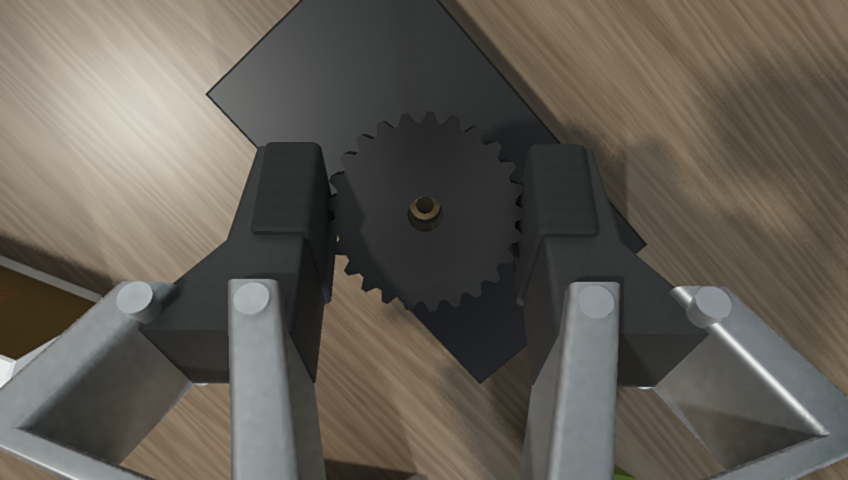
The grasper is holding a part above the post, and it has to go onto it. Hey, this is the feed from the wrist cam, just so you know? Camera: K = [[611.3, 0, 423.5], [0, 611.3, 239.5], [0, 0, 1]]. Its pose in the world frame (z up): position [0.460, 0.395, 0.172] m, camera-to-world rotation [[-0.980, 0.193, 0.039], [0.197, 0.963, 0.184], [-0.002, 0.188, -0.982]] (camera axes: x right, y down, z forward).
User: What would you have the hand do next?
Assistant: It's lined up and straight, so push it straight on.

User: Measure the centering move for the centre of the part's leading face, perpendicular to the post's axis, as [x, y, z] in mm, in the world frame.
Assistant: [0.0, 0.0, 0.0]

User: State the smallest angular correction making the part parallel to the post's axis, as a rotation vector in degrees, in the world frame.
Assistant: [0, 0, 0]

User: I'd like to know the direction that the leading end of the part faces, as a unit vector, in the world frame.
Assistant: [0.00, 0.00, -1.00]
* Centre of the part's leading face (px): (425, 207)
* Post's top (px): (424, 205)
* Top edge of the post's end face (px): (424, 196)
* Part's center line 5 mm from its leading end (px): (425, 211)
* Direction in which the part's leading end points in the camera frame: [0.00, -0.19, 0.98]

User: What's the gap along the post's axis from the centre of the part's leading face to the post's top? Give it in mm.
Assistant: Unclear when looking along the axis: about 0 to 10 mm. A side view would help.
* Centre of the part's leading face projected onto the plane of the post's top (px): (425, 205)
